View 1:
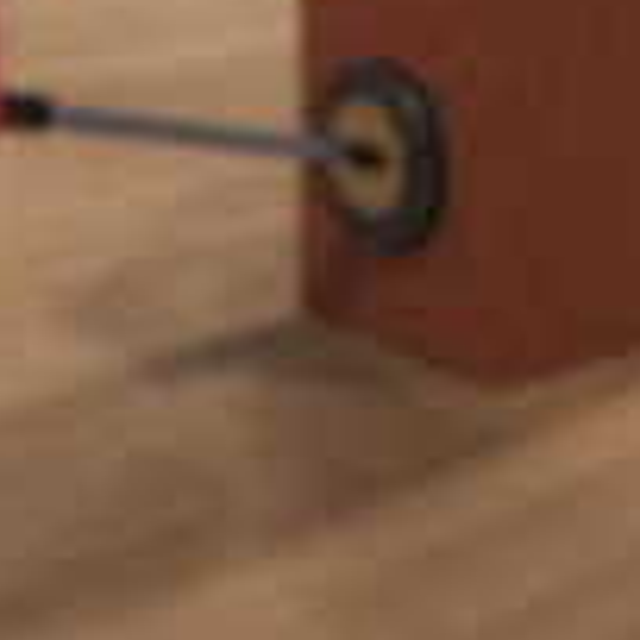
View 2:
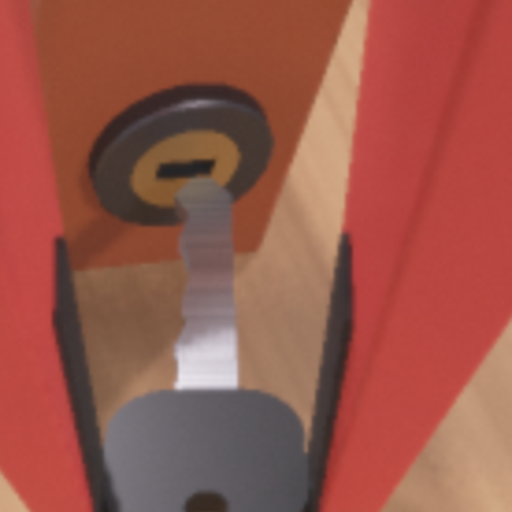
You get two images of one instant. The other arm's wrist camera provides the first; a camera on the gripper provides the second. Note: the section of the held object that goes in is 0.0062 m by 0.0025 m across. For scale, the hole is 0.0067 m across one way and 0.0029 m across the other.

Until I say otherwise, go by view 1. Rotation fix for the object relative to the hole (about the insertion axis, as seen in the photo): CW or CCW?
CW
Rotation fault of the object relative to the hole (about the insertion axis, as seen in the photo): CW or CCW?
CCW
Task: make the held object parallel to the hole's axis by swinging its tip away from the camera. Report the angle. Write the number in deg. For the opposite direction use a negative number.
14
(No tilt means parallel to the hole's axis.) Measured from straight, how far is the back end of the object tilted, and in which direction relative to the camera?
14°, away from the camera
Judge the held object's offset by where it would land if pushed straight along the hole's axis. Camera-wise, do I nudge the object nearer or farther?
farther
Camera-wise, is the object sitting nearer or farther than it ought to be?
nearer
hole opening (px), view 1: [366, 157]
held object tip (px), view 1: [345, 153]
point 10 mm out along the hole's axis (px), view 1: [290, 171]
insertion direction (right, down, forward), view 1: [0.81, -0.06, 0.58]
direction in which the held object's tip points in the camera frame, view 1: [0.94, 0.16, 0.32]
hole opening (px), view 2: [185, 169]
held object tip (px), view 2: [201, 186]
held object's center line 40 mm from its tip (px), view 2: [205, 459]
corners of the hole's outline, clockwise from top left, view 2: [158, 162], [216, 157], [211, 175], [154, 180]
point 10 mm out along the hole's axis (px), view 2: [210, 242]
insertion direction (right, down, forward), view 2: [-0.27, -0.89, 0.38]
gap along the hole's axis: 3.4 mm
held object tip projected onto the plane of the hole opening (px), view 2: [193, 162]
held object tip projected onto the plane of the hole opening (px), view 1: [370, 148]
